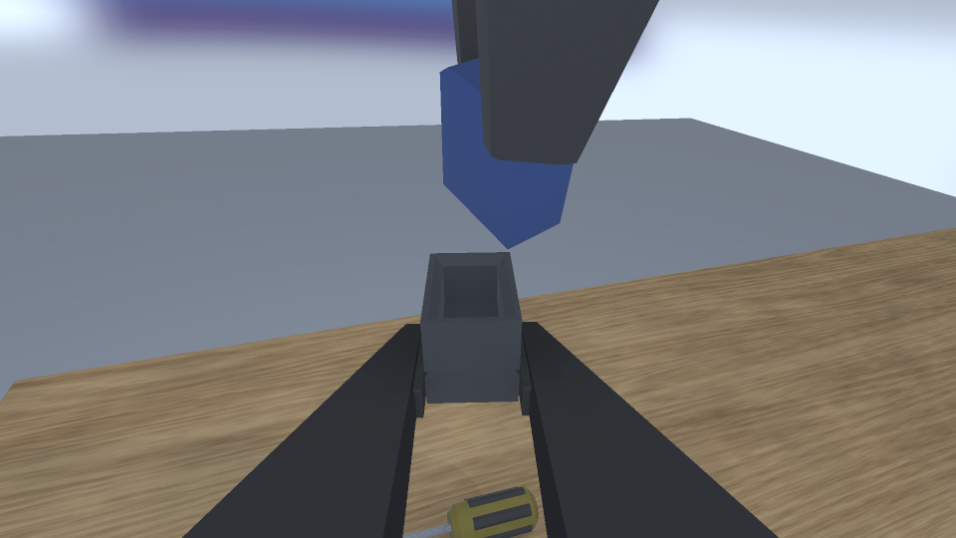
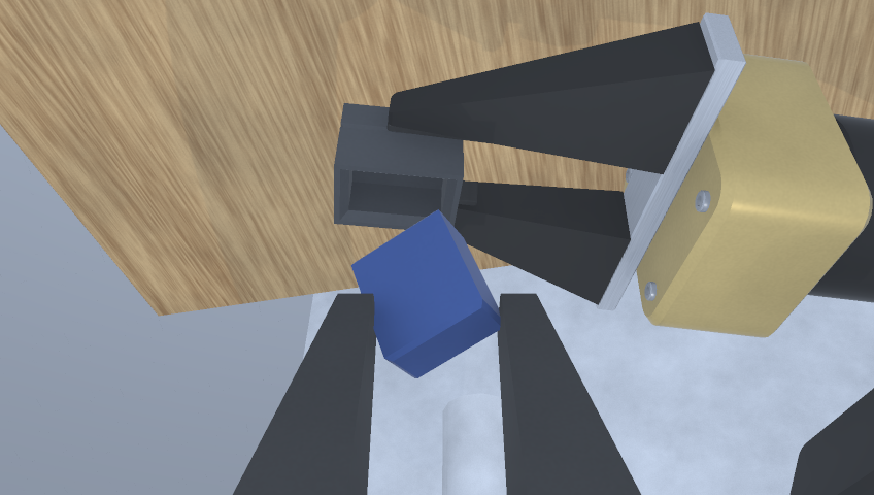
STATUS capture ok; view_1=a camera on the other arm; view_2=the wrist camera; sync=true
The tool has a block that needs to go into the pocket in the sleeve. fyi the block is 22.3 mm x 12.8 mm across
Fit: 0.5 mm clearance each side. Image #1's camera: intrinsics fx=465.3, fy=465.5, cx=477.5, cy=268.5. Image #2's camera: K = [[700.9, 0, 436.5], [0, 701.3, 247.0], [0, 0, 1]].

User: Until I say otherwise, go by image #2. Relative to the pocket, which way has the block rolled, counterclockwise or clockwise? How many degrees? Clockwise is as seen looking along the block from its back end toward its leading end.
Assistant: Counterclockwise, 34 degrees

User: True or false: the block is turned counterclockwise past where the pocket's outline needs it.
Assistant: True

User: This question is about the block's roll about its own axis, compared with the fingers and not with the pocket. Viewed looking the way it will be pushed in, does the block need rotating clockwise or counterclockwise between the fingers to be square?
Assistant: clockwise

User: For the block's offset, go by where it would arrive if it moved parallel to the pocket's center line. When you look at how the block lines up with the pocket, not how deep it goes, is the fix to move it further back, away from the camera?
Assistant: Yes

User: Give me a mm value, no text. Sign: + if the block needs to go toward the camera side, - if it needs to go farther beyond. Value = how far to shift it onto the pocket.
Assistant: -6.0

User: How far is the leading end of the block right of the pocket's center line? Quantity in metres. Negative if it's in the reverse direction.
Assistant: 0.0031

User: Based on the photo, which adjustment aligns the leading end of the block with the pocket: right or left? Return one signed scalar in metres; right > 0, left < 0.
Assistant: -0.0031

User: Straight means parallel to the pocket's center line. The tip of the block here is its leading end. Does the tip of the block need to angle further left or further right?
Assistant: Further right

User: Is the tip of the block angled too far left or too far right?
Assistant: Too far left

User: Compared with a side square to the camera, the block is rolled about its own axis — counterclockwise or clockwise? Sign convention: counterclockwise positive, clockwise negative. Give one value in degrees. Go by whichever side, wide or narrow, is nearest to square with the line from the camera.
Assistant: 15
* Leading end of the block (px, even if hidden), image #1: (499, 206)
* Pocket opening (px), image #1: (470, 282)
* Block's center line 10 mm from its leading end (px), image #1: (502, 166)
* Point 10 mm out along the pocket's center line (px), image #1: (469, 243)
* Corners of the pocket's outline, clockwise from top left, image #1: (442, 259), (497, 258), (504, 311), (437, 312)
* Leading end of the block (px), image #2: (407, 247)
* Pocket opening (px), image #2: (396, 200)
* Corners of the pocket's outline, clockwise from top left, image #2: (348, 176), (447, 185), (440, 223), (347, 215)
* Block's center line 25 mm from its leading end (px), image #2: (446, 339)
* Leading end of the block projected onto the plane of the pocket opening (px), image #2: (410, 184)
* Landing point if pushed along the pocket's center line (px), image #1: (497, 288)

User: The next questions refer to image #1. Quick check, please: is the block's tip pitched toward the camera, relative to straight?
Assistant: No

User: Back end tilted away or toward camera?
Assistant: toward

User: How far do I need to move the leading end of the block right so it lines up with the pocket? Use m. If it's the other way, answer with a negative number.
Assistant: -0.0062

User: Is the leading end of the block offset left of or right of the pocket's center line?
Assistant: Right

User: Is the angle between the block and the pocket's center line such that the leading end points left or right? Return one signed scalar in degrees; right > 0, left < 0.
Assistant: -2

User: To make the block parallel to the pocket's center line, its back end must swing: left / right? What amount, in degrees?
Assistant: Left, 2 degrees
